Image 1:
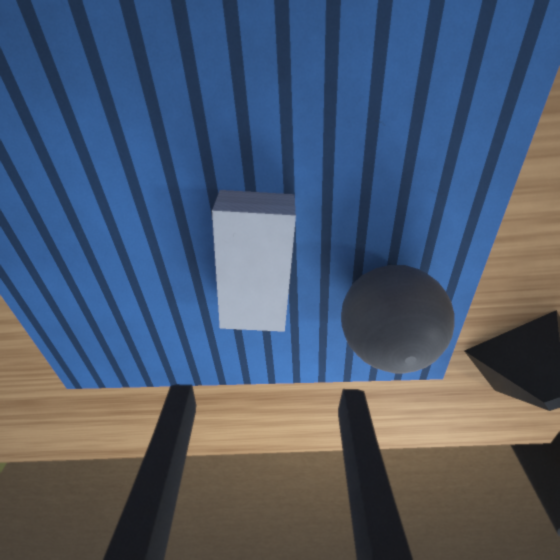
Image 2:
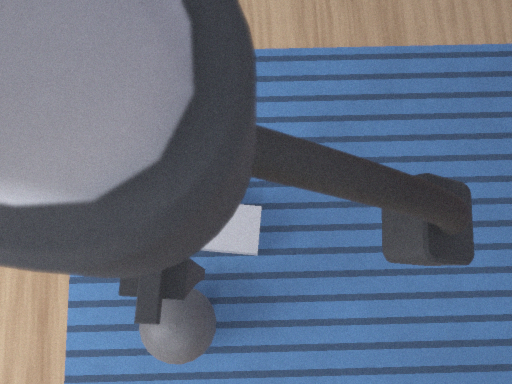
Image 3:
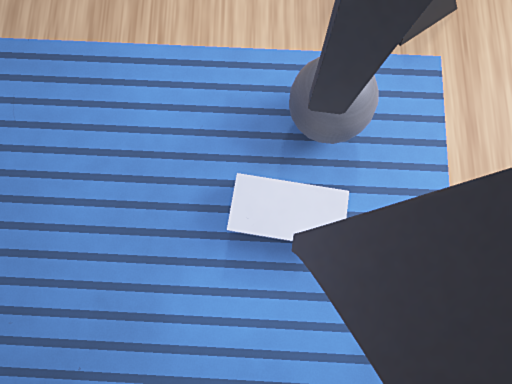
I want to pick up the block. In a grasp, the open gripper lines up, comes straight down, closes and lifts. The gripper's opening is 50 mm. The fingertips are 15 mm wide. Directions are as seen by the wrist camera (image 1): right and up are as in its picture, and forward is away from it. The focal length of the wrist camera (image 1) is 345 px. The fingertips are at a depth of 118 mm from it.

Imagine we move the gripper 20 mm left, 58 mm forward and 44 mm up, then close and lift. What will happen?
A finger hits the block on the way in.

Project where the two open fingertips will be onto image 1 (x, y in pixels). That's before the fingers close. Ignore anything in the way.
(184, 272) and (281, 275)

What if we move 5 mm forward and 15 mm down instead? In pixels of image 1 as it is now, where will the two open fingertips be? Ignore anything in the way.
(198, 432) and (337, 436)

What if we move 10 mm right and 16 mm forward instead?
(231, 381) and (359, 385)
